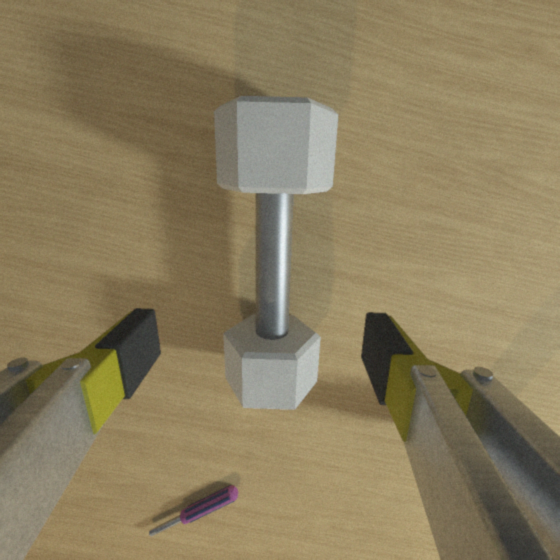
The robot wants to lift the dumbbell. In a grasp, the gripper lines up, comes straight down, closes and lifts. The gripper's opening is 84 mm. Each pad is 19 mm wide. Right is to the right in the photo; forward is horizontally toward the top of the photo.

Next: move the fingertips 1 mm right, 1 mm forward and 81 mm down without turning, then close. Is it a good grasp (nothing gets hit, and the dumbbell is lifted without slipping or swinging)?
No.

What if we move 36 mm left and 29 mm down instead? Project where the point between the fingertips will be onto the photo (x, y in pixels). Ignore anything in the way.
(192, 304)

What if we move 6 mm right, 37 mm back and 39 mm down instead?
(277, 356)

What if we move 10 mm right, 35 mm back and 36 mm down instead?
(283, 355)

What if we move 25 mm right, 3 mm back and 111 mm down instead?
(305, 263)

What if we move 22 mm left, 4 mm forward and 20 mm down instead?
(217, 303)

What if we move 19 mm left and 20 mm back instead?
(218, 373)

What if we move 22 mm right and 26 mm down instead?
(309, 307)

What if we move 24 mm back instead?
(261, 381)
